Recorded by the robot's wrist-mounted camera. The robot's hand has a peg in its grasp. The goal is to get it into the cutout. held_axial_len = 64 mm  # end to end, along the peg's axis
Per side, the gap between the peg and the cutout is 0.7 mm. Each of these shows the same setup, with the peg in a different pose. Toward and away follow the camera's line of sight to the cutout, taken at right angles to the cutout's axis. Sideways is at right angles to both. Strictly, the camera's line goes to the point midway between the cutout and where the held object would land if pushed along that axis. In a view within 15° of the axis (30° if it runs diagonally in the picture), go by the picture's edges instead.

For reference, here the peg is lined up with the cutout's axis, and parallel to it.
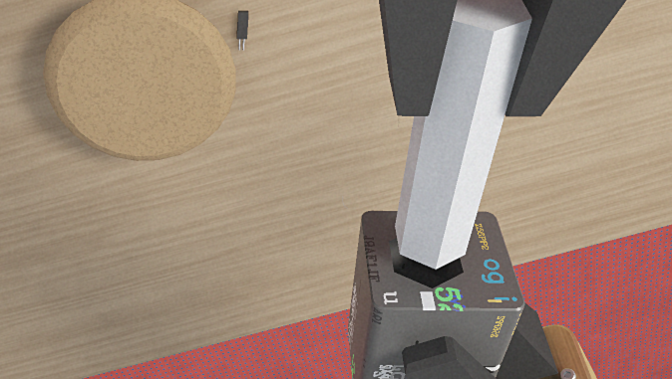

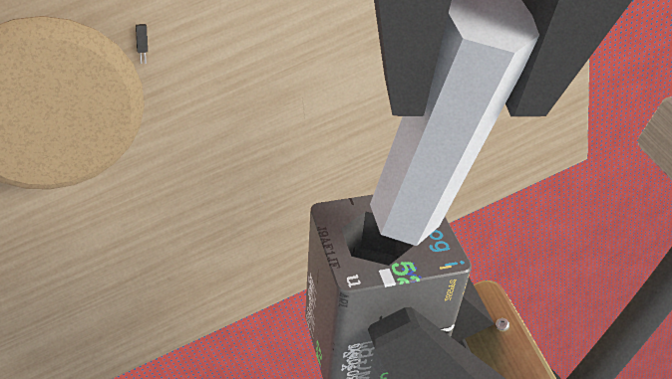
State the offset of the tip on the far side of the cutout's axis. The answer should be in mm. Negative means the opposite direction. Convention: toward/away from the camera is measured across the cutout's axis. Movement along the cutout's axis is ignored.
-2.1

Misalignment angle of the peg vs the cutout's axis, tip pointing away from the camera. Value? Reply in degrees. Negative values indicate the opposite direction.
+8.5

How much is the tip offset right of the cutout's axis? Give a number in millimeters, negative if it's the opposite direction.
+6.0

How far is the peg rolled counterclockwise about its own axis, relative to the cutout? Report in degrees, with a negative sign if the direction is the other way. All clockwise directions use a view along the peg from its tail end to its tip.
+1.1

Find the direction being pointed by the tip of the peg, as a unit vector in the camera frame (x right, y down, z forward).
[-0.09, 0.63, 0.77]

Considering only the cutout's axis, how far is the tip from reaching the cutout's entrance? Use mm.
12.3 mm

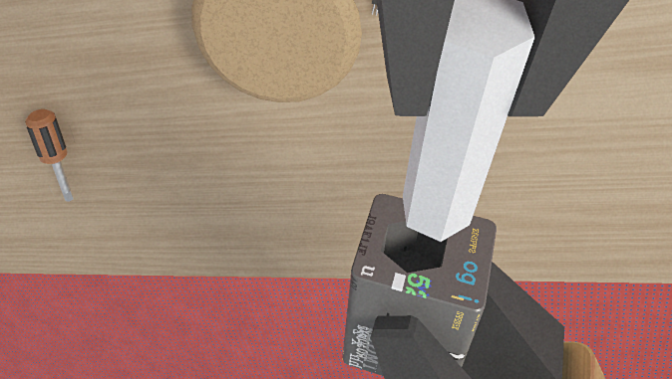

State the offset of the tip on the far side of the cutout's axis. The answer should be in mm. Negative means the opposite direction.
-4.0

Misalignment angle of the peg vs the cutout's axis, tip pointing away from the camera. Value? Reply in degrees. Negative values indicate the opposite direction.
+7.5

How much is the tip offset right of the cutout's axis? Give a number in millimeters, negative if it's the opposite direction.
+3.4

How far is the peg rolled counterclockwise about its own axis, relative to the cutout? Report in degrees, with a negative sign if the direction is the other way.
+19.0

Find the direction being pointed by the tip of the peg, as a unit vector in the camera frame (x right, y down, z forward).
[0.06, 0.61, 0.79]

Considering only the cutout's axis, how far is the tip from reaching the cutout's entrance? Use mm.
21.6 mm

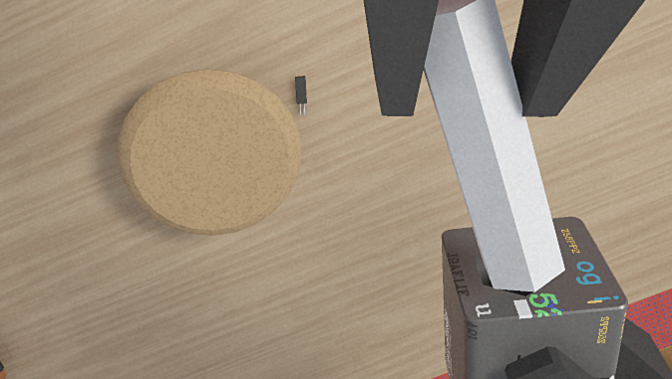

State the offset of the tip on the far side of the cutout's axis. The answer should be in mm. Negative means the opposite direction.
-8.4

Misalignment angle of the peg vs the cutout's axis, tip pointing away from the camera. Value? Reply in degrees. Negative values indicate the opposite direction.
-5.7

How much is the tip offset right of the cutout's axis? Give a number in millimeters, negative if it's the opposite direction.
+2.1

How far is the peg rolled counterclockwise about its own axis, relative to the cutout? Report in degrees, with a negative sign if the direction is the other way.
0.0

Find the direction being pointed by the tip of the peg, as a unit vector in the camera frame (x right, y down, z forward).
[0.36, 0.86, 0.35]

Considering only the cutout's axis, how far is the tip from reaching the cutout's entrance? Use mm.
8.1 mm

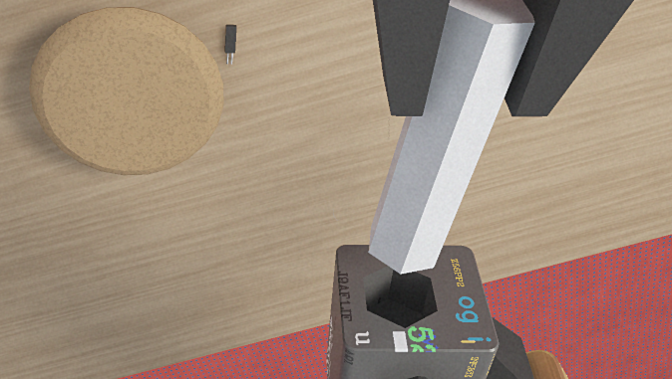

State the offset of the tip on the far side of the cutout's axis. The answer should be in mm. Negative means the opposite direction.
+4.8

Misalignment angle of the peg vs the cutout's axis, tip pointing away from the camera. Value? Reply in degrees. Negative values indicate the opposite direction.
-5.6

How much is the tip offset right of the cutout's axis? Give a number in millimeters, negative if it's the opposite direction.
-1.7

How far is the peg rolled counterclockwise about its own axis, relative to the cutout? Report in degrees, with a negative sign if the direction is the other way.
-10.2

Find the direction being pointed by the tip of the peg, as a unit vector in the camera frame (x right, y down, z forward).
[-0.14, 0.79, 0.59]

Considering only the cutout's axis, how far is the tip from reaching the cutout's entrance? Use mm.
11.6 mm

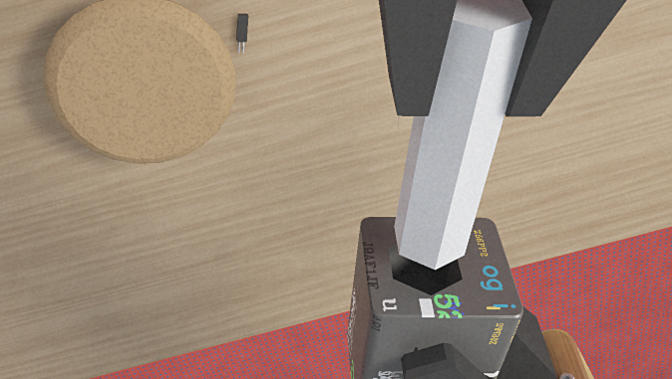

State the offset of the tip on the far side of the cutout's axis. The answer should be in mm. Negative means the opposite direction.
+0.7

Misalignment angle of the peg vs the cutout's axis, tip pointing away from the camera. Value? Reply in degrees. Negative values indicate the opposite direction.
-0.3

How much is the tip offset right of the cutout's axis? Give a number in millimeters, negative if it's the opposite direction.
-0.3

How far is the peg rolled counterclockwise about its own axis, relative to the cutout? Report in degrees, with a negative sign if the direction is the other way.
0.0

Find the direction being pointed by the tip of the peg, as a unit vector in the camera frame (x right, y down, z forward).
[0.00, 0.76, 0.64]

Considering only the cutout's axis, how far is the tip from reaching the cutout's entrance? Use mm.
7.7 mm

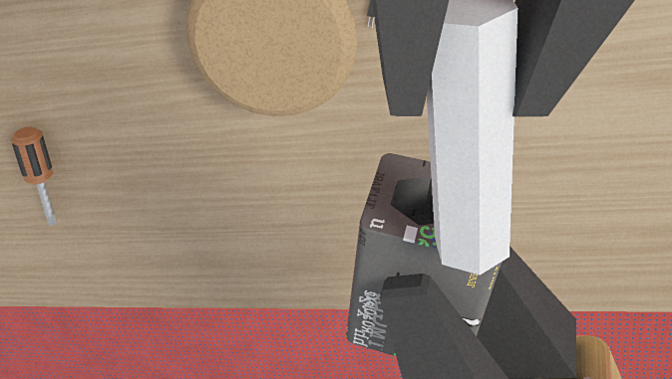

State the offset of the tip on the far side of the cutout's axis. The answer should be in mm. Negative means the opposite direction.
-15.9

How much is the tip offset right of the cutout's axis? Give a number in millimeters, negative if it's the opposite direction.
+13.4

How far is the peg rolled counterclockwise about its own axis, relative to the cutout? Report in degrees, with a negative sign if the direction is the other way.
+18.5

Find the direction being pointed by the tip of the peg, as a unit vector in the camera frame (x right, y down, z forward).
[0.18, 0.79, 0.59]

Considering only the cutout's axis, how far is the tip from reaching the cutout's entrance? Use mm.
4.0 mm

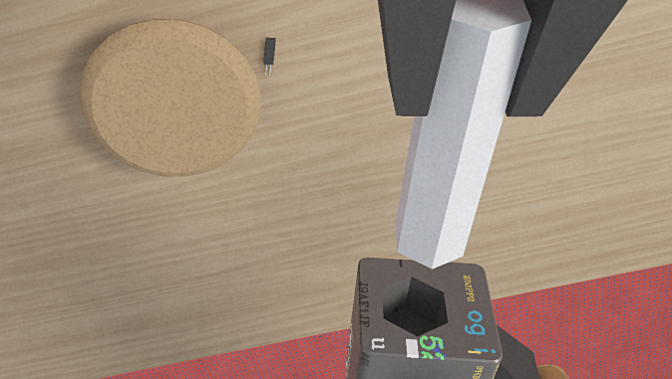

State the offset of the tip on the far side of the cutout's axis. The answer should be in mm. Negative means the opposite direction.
-0.5

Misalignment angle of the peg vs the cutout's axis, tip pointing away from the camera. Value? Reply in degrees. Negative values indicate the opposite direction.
0.0

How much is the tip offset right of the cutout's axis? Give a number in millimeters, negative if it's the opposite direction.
-0.2

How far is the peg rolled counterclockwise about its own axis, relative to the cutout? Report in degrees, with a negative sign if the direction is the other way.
0.0

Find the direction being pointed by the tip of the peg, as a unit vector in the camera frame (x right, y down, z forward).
[0.00, 0.76, 0.65]

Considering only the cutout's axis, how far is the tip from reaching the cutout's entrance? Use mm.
26.9 mm
